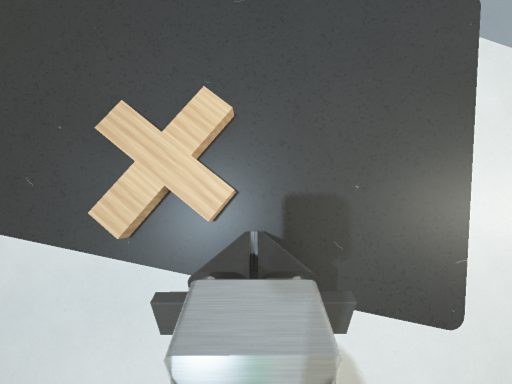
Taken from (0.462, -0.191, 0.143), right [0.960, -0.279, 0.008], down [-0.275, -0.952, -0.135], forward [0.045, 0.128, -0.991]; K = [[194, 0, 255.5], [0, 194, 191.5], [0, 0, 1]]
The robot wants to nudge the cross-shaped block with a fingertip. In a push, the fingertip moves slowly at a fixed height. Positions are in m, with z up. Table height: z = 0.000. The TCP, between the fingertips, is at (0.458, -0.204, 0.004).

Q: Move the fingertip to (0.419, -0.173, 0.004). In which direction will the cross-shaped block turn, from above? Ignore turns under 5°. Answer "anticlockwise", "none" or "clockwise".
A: clockwise

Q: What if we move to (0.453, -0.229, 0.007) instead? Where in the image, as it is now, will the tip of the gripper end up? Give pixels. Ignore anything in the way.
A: (257, 278)

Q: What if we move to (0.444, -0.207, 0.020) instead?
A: (234, 252)

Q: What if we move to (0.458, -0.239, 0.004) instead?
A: (268, 289)
